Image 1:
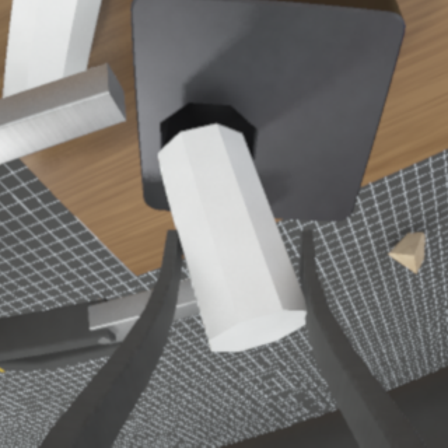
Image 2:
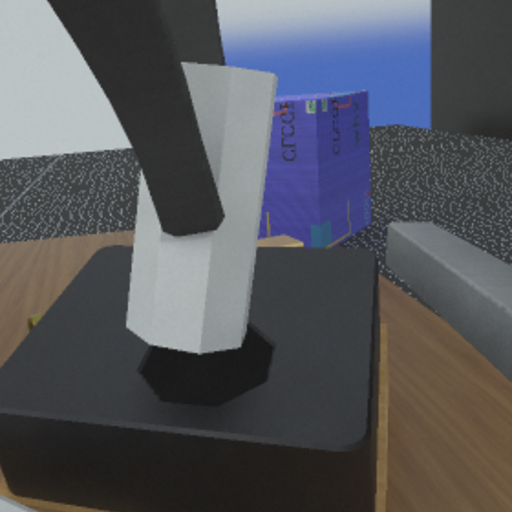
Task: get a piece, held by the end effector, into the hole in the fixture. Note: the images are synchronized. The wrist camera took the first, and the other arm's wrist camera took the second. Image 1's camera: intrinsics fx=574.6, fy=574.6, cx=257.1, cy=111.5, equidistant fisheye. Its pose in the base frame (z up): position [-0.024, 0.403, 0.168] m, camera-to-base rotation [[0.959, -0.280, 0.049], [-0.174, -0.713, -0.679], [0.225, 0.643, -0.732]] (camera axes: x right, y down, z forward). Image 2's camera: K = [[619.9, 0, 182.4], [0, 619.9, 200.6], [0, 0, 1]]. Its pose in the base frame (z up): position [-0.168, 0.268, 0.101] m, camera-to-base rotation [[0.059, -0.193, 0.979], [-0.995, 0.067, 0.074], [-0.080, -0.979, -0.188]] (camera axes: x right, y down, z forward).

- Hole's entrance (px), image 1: (208, 141)
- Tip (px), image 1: (201, 154)
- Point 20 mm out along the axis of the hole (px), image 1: (203, 187)
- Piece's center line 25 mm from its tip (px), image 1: (223, 224)
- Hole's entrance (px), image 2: (206, 357)
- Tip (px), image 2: (187, 329)
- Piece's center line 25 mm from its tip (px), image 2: (199, 221)
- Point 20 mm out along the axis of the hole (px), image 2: (194, 284)
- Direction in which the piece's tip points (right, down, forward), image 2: [-0.10, 0.98, 0.15]
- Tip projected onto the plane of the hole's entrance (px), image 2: (193, 360)
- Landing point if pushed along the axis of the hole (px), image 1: (203, 134)
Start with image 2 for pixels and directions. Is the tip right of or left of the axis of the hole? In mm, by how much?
3.3 mm left
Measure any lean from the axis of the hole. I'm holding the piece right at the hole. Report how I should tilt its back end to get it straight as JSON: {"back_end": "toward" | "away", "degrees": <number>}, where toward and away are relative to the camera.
{"back_end": "toward", "degrees": 15}
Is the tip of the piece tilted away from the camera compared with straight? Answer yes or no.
no
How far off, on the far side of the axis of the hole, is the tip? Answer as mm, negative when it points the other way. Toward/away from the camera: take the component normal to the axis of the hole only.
-0.4
